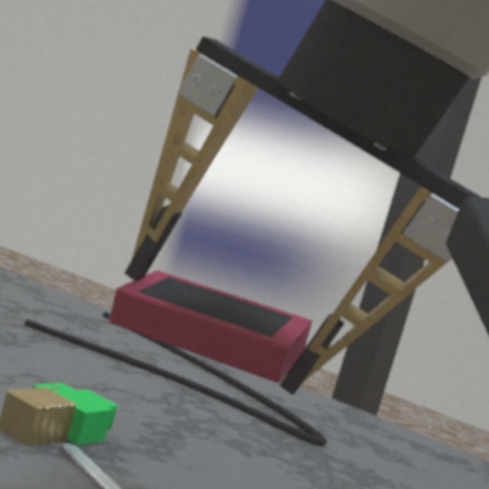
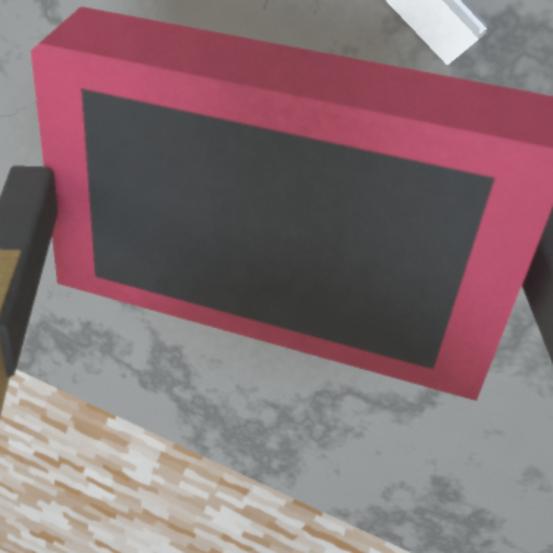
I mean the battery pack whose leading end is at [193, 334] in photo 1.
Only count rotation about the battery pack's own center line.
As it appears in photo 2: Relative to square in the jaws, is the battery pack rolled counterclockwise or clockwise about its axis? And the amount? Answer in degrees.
Clockwise, 18 degrees
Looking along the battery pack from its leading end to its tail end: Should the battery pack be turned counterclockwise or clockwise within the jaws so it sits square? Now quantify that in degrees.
Clockwise, 18 degrees
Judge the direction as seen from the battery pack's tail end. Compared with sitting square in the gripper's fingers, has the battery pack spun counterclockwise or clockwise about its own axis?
Clockwise
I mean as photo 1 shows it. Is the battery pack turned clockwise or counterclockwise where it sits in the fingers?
Counterclockwise
